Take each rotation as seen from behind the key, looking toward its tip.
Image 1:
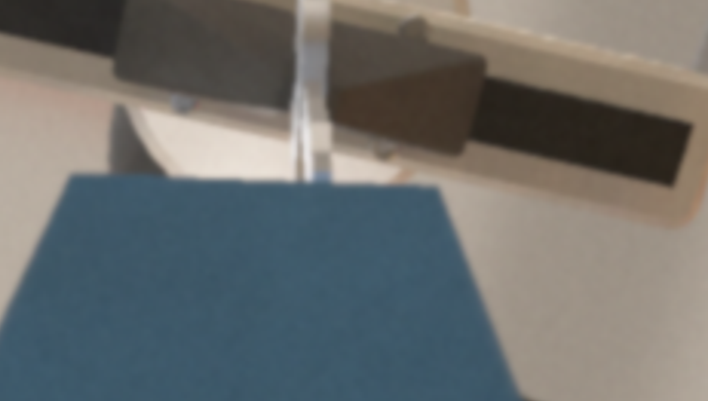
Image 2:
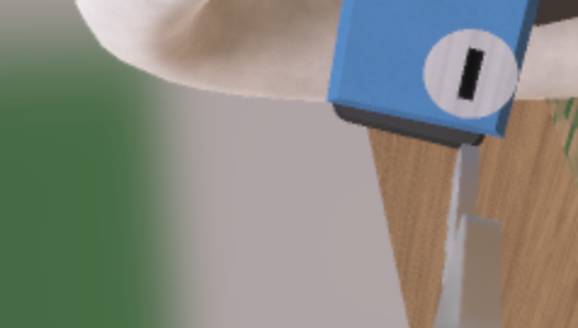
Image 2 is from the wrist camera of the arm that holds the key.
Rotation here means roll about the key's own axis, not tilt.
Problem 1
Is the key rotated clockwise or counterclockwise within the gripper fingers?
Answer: clockwise

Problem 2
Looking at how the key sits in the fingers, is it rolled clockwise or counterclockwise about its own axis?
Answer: clockwise
